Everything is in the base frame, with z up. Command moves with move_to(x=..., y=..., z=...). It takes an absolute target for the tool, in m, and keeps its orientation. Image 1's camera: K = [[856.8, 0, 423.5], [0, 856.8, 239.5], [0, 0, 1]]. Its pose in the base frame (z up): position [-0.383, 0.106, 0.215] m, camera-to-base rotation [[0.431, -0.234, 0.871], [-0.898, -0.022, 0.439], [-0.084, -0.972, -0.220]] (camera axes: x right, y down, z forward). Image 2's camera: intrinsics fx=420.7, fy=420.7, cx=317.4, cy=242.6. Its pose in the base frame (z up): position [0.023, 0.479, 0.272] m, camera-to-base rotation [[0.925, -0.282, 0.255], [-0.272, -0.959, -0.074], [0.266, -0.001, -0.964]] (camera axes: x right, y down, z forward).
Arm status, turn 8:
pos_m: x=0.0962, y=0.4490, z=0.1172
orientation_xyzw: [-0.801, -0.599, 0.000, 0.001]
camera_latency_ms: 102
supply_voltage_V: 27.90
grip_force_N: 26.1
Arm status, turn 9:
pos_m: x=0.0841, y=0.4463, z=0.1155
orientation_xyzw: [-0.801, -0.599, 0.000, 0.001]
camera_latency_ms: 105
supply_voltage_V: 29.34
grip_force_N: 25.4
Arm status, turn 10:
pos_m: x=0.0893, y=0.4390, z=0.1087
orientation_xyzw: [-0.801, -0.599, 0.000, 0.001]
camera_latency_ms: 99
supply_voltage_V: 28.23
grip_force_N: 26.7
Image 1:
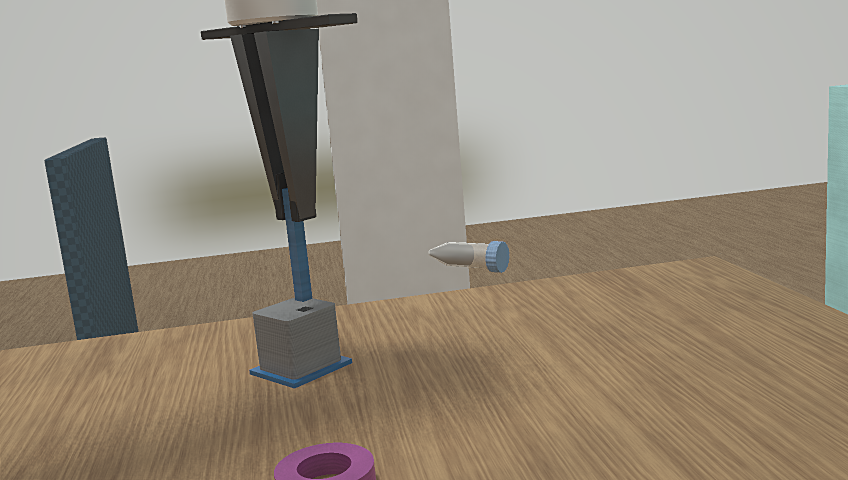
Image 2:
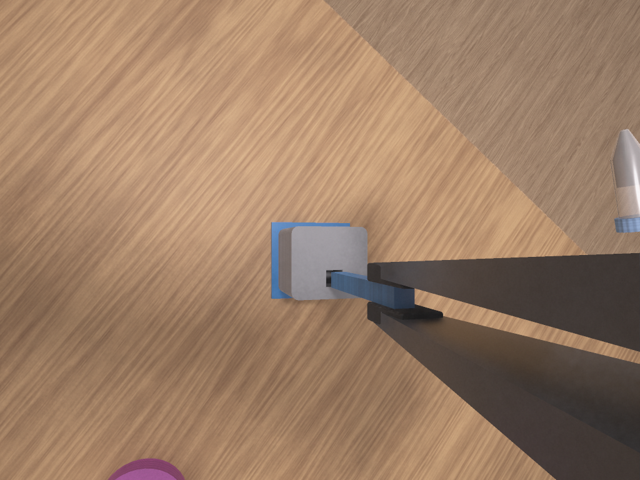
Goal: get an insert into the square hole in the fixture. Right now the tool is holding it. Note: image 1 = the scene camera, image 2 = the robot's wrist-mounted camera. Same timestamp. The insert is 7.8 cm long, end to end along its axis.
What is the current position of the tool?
x=0.0893, y=0.4390, z=0.1087
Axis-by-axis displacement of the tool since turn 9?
x=0.0052, y=-0.0073, z=-0.0068
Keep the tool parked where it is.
move_to(x=0.0893, y=0.4390, z=0.1087)
